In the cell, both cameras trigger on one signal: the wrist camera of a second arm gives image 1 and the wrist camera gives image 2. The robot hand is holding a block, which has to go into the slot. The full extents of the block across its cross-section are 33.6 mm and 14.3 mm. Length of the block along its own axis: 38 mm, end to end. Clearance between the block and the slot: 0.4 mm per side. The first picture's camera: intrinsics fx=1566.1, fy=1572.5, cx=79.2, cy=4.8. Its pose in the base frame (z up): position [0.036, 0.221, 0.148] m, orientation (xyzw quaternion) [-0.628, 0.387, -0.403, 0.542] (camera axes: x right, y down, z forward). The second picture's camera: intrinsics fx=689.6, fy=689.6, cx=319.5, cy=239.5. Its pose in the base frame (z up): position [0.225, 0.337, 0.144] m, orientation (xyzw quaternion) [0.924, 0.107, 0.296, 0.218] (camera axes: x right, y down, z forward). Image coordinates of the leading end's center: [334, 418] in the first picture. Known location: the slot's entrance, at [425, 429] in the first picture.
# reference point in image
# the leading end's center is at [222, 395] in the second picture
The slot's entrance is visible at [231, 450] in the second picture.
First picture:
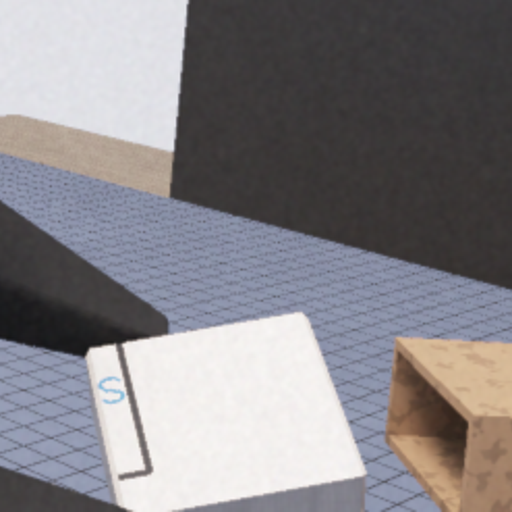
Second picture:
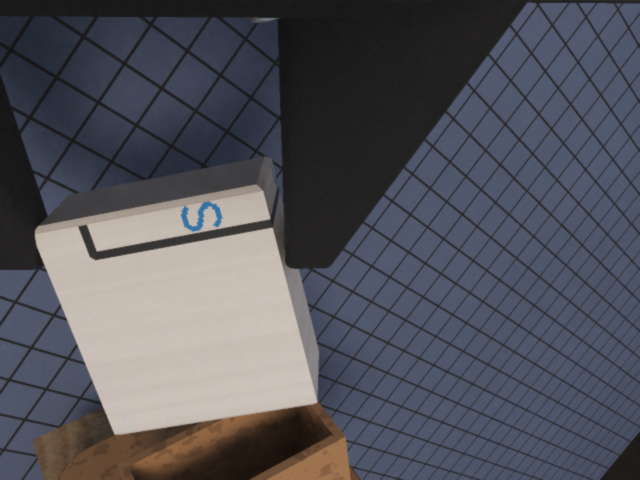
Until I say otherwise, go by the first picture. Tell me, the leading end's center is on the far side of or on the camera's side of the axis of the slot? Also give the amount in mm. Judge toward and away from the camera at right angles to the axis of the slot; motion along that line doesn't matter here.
0.6 mm to the far side
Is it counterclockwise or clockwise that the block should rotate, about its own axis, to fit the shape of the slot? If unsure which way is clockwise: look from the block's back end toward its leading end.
counterclockwise
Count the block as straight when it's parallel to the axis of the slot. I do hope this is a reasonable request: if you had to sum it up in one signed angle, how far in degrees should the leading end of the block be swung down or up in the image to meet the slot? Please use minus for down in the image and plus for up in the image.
-12°
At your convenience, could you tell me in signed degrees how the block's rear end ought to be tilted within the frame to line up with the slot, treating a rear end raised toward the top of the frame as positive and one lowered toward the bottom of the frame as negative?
+12°
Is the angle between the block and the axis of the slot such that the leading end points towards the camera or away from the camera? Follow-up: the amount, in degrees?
5° towards
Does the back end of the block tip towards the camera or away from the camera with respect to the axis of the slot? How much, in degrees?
5° away
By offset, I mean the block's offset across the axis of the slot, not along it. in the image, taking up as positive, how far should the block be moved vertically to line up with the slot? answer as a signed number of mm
-1.0 mm
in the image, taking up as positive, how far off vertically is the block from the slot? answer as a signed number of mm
+1.0 mm
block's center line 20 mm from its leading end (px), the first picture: [213, 440]
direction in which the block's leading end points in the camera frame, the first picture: [0.98, -0.15, 0.09]
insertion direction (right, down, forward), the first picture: [0.99, 0.08, 0.12]
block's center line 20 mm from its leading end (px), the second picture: [189, 293]
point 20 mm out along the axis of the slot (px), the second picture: [210, 374]
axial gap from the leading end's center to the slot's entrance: 15.1 mm
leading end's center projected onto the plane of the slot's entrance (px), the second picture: [237, 451]
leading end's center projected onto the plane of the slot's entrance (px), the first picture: [424, 422]
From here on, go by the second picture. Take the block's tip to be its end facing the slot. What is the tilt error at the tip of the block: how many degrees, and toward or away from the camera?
13° toward the camera
